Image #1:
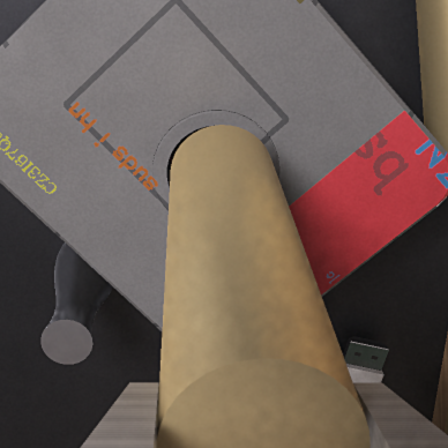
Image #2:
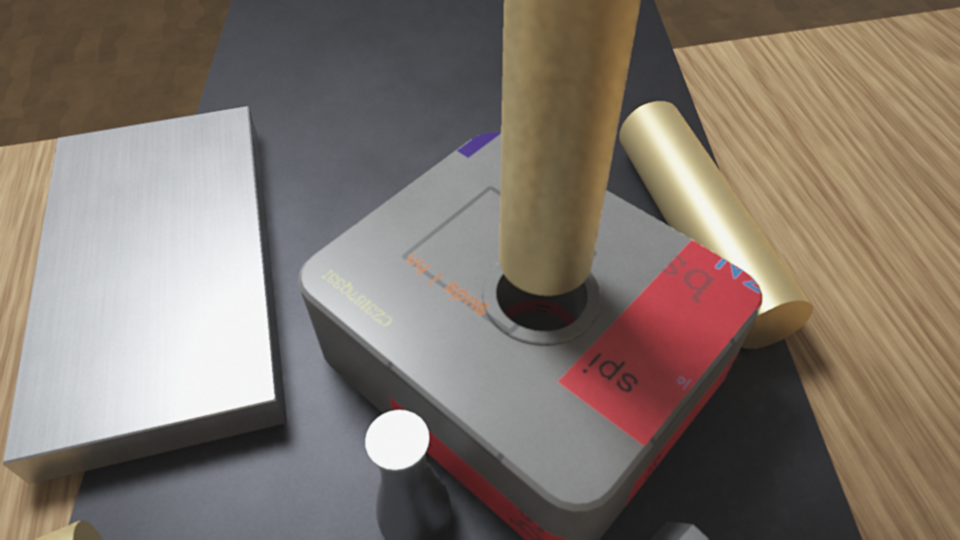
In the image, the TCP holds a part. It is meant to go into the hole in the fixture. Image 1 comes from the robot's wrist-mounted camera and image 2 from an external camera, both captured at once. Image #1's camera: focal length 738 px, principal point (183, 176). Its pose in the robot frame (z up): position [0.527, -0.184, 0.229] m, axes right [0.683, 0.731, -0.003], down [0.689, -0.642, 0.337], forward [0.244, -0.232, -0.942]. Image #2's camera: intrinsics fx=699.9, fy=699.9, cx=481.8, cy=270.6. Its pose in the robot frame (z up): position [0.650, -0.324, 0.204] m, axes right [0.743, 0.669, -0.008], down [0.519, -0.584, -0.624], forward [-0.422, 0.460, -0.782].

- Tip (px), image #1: (221, 174)
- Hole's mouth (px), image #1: (216, 173)
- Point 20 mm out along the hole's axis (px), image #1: (219, 200)
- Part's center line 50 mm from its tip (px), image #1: (234, 261)
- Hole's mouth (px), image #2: (541, 293)
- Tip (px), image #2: (545, 258)
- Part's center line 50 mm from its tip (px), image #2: (560, 115)
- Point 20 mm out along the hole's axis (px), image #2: (546, 248)
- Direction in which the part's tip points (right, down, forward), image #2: [0.01, 0.63, 0.78]
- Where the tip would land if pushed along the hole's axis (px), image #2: (543, 283)
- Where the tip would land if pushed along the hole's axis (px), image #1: (219, 160)

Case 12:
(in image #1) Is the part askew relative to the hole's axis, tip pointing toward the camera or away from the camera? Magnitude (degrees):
0 degrees

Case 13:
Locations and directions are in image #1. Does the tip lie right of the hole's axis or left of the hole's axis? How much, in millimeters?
Right, 1 mm

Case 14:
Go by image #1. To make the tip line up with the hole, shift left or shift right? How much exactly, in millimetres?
Left, 1 mm

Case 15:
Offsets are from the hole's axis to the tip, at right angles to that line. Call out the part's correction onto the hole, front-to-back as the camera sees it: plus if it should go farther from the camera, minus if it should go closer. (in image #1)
+3 mm

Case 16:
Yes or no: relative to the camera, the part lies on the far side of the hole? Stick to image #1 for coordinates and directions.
No
